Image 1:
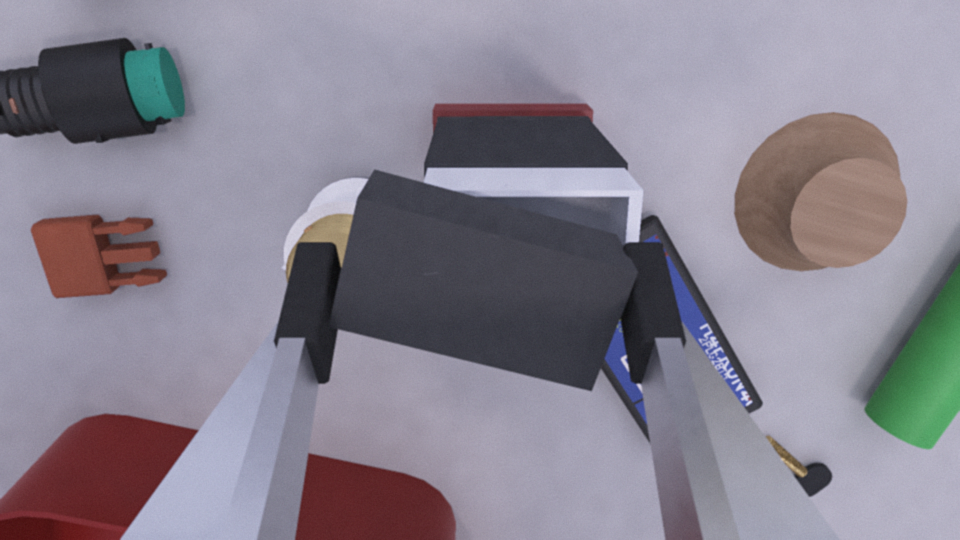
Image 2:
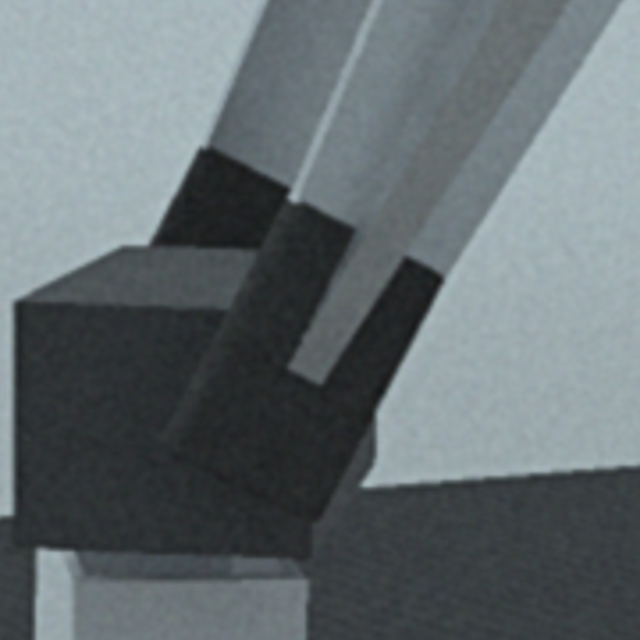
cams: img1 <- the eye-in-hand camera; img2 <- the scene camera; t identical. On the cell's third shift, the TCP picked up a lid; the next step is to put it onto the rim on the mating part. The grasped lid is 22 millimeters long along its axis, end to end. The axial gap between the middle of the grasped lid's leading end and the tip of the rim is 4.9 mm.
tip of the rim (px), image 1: (531, 237)
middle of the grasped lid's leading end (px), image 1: (480, 258)
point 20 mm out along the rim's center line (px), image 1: (538, 271)
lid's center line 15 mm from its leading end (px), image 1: (480, 285)
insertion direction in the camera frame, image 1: [0.00, -0.37, 0.93]
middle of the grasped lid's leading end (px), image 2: (209, 504)
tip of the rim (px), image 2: (164, 535)
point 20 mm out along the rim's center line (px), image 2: (166, 333)
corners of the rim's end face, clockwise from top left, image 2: (37, 495), (241, 494), (307, 579), (73, 582)
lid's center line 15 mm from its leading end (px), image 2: (211, 348)
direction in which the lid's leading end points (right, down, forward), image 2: [-0.04, 0.98, 0.17]
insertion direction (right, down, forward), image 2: [-0.04, 0.98, 0.17]
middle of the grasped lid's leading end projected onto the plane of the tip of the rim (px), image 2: (208, 555)
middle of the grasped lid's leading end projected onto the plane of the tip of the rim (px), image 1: (480, 250)

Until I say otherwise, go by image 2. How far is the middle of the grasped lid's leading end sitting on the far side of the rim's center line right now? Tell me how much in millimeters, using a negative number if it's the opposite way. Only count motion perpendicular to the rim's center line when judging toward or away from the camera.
-10.6

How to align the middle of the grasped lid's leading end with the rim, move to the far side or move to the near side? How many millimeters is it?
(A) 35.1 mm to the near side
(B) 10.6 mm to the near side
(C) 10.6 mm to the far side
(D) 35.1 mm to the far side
C

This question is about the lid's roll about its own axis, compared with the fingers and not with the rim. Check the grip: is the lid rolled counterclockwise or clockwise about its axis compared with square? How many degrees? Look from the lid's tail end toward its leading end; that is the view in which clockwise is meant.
16 degrees clockwise

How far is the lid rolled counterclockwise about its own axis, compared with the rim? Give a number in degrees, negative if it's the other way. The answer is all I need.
-16

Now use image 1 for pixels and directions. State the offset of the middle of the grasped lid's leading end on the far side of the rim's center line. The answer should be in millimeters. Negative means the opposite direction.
1.7

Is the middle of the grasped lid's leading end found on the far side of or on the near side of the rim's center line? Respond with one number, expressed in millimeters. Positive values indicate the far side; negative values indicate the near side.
1.7
